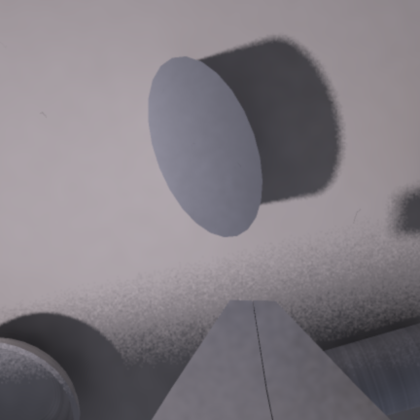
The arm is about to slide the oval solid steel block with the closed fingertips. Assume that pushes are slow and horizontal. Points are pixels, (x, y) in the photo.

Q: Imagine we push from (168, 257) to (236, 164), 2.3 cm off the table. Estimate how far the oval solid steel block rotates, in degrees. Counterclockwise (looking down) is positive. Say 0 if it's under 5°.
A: 44
